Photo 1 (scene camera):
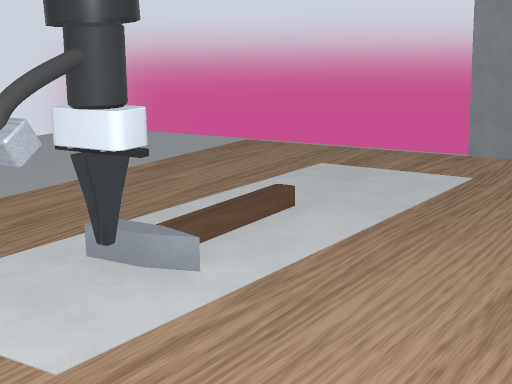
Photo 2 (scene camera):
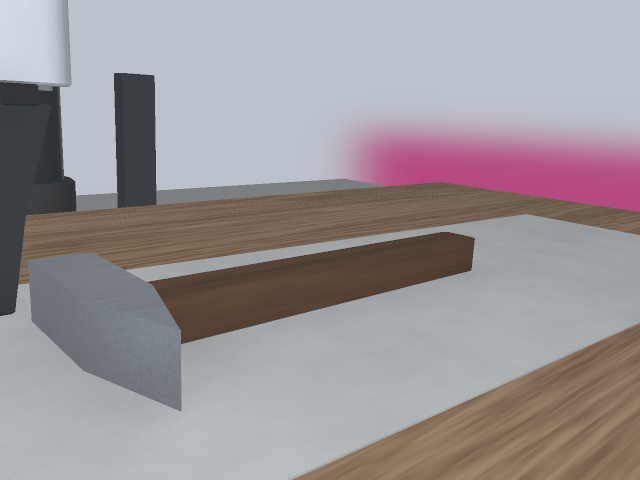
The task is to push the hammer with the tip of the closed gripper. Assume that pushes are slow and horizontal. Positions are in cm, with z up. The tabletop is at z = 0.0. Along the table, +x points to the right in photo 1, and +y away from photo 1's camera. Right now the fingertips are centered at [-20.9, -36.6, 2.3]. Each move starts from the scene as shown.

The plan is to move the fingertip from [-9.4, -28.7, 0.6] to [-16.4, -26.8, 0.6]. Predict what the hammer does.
It slides, and turns counterclockwise by about 30° (seen from above).

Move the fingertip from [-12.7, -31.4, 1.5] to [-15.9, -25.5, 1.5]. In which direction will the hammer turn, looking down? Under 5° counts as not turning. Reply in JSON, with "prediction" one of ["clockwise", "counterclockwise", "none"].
{"prediction": "counterclockwise"}

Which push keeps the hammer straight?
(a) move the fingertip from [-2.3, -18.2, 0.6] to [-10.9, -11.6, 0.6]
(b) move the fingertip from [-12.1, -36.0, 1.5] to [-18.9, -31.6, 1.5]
(b)

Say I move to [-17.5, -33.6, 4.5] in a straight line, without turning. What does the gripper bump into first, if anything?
Nothing

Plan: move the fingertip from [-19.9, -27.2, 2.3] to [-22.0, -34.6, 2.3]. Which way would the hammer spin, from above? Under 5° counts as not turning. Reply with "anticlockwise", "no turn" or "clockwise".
anticlockwise

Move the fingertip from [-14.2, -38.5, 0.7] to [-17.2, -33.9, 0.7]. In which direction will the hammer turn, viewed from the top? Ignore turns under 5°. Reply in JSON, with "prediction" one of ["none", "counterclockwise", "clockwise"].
{"prediction": "counterclockwise"}
